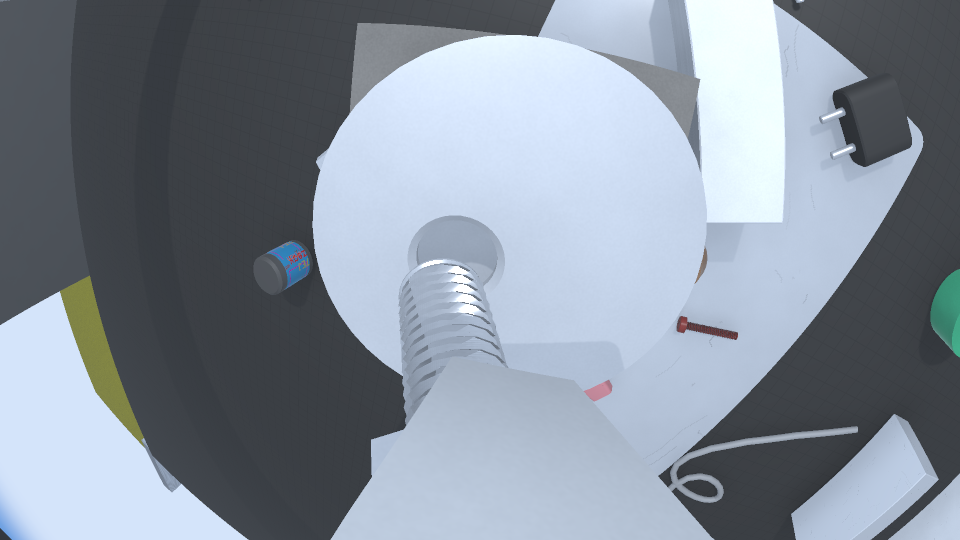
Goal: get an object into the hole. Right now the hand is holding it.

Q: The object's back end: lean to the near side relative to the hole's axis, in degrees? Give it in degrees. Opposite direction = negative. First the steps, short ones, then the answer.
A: Tip at (440, 291)
10 mm back along its center line: (445, 319)
If it were straight, that would be at (434, 314)
The difference has a component of 3.8 px to the far side
At about 3.91 px/mm, that's 3.8 / 3.91 = 1.0 mm
Its back end leans asin(1.0 / 10) = 6° that way, so its tip points to the near side
So: -6
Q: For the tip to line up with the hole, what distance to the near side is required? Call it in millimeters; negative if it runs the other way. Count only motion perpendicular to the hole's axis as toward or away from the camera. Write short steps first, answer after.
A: Tip at (440, 291), hole at (455, 261)
Gap along the axis ≈ 13.9 mm
Pushed straight in, it lands at (447, 265)
Its miss has a component of 5.8 px to the far side
Scale that way ≈ 3.44 px/mm
Offset = 5.8 / 3.44 = 1.7 mm
So: 1.7
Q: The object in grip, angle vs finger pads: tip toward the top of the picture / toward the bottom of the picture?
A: Up
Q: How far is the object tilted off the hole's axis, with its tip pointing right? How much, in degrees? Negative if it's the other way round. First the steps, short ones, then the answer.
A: Tip at (440, 291)
10 mm back along its center line: (445, 319)
If it were straight, that would be at (434, 314)
The difference has a component of 11.5 px right
At about 4.69 px/mm, that's 11.5 / 4.69 = 2.5 mm
Its back end leans asin(2.5 / 10) = 14° that way, so its tip points left
So: -14
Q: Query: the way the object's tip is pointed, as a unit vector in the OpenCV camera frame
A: [-0.18, -0.56, 0.81]
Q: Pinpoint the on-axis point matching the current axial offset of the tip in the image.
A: (450, 287)
